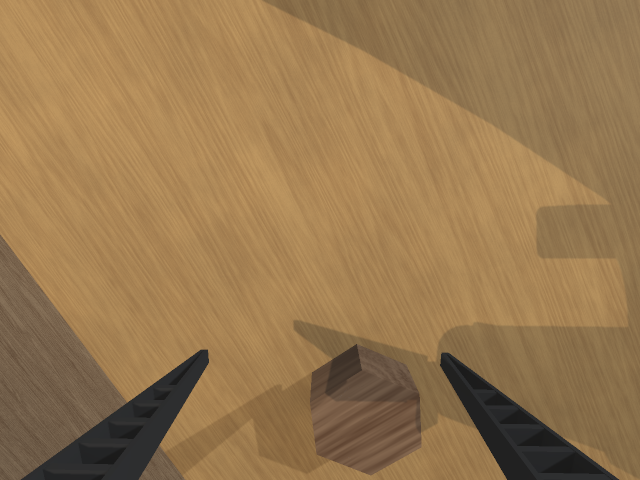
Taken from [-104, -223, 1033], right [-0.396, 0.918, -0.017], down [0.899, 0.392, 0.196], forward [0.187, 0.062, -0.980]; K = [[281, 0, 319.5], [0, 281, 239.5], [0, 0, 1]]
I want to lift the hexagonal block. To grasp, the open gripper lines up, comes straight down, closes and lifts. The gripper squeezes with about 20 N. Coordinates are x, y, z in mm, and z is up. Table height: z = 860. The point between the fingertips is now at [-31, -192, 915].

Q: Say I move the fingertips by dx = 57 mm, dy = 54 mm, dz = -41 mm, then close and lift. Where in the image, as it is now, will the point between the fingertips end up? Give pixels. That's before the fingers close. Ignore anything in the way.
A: [363, 420]

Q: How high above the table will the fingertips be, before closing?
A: 14 mm

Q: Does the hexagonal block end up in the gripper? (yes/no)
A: yes

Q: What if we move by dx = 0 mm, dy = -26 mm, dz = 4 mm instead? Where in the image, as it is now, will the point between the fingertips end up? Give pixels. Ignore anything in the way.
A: [271, 341]

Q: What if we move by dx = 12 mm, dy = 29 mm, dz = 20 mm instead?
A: [376, 438]
